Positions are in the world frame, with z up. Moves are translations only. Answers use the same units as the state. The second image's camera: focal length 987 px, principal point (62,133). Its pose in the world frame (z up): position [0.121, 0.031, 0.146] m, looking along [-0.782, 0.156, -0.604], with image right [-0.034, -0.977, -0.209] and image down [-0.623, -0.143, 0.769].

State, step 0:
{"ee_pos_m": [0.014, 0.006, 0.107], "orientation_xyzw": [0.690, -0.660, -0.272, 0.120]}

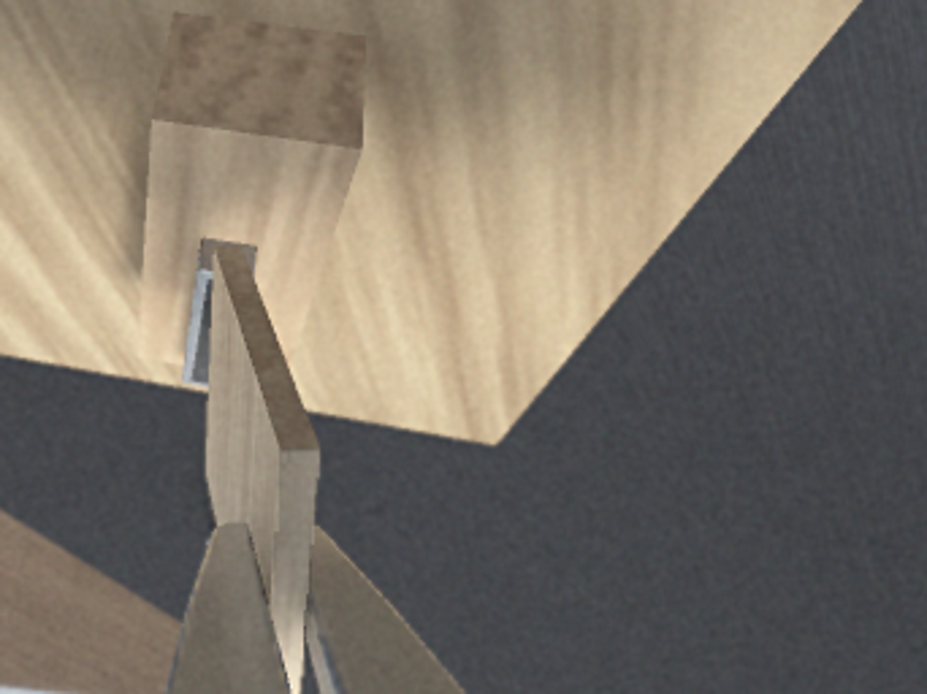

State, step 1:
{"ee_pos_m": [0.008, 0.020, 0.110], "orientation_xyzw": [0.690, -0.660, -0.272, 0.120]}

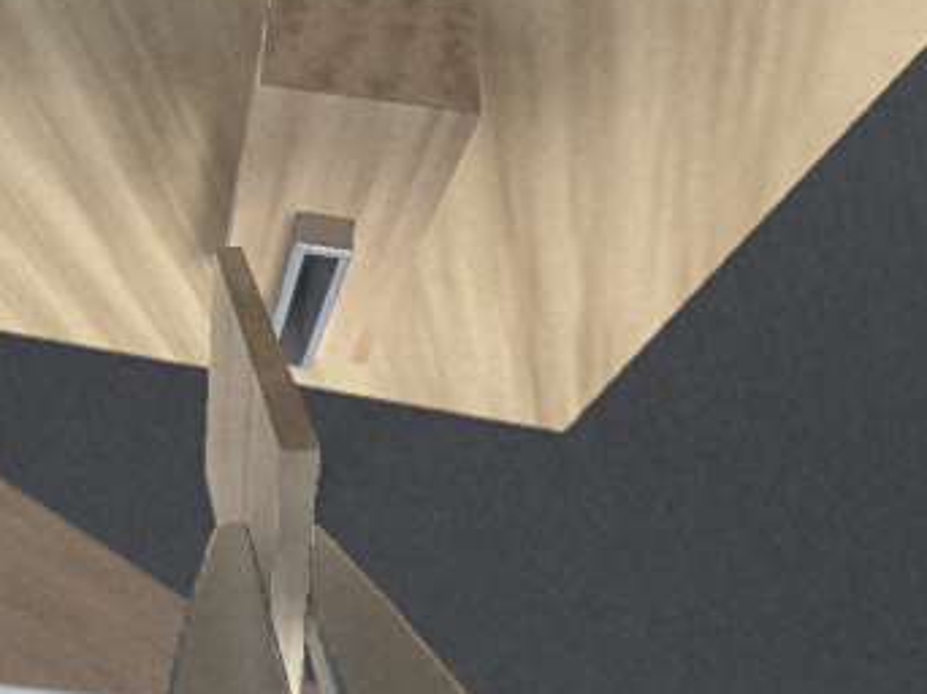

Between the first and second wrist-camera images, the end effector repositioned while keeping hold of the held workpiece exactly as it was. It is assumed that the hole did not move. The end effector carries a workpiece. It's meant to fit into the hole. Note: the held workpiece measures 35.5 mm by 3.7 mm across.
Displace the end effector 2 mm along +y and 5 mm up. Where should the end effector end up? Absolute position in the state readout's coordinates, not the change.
[0.008, 0.022, 0.115]

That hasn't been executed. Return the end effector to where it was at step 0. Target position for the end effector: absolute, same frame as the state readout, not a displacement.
[0.014, 0.006, 0.107]
